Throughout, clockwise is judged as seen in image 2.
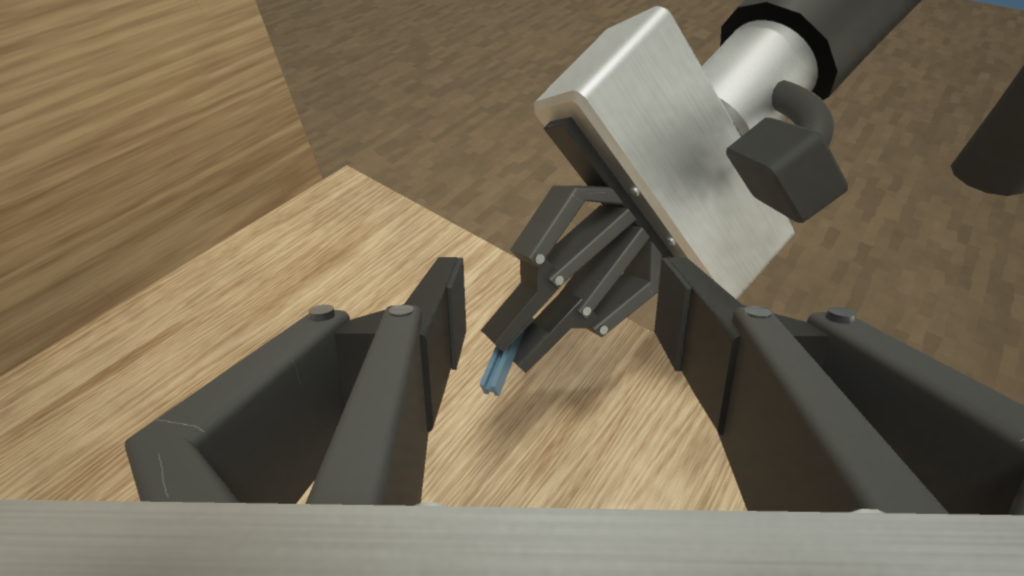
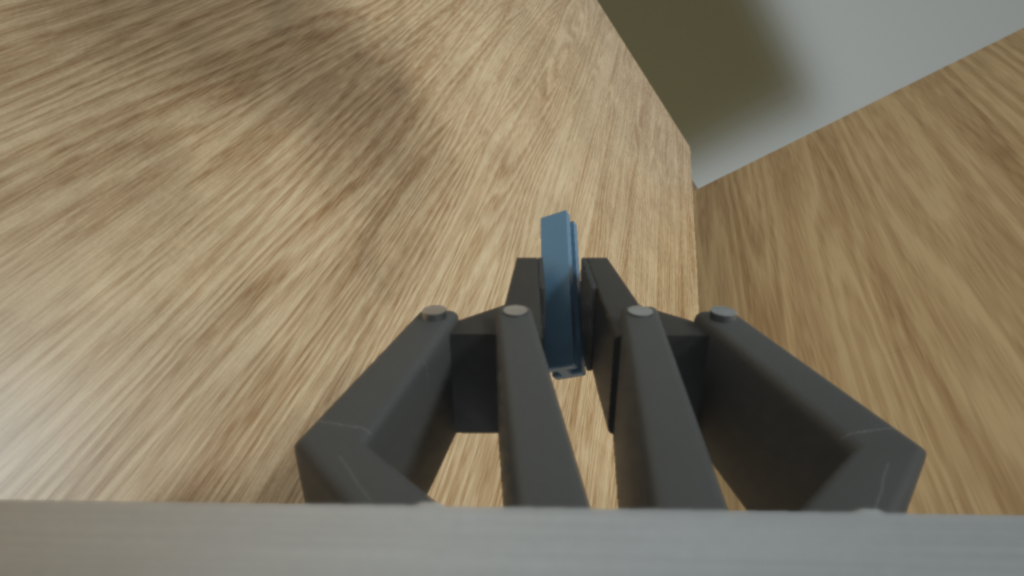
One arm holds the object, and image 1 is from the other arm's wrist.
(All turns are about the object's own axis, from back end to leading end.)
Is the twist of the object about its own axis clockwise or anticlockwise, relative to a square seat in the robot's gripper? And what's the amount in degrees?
Anticlockwise, 27°
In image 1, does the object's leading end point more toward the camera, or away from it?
Toward
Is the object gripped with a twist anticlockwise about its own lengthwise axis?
Yes
